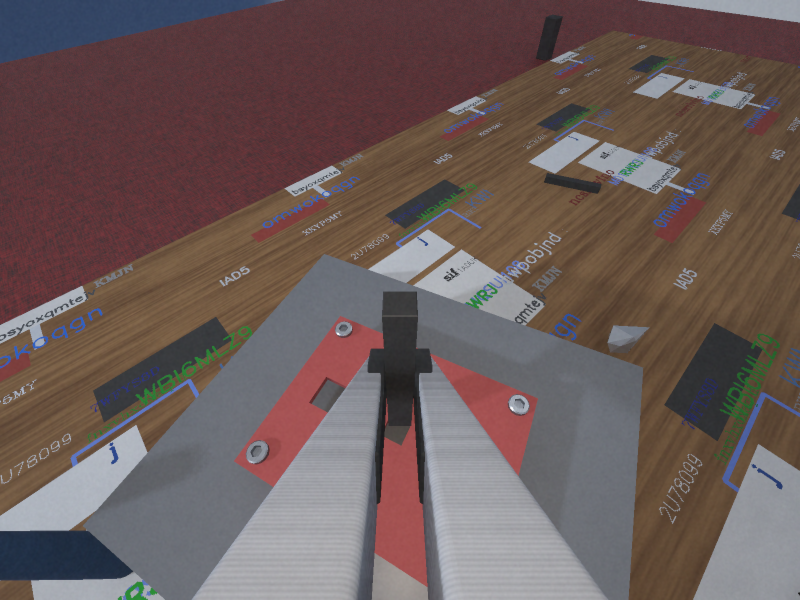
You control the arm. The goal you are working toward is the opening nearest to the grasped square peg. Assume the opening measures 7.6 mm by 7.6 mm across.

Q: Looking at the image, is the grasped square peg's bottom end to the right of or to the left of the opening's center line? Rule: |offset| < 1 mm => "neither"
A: Right

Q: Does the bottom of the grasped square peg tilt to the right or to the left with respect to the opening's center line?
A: Left

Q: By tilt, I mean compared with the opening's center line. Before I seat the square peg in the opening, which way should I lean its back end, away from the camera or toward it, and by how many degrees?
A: Toward the camera, by 6 degrees.

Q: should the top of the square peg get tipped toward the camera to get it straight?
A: yes

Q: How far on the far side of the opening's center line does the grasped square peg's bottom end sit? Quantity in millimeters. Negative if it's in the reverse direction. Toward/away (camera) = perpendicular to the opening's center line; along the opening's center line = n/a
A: 3.3

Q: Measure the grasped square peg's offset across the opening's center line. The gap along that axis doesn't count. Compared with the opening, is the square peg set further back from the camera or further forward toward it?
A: Further back

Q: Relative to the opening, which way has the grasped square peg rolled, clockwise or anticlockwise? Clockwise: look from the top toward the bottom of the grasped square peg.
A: Anticlockwise

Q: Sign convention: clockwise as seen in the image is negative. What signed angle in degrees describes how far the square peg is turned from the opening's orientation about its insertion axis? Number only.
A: 27
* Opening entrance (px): (396, 429)
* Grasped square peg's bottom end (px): (399, 415)
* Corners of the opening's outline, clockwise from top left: (391, 413), (411, 423), (401, 445), (380, 434)
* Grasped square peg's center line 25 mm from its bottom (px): (399, 375)
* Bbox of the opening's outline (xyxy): [380, 413, 411, 445]
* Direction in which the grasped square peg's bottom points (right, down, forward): [0.00, 0.69, 0.72]
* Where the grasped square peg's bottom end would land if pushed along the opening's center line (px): (400, 418)
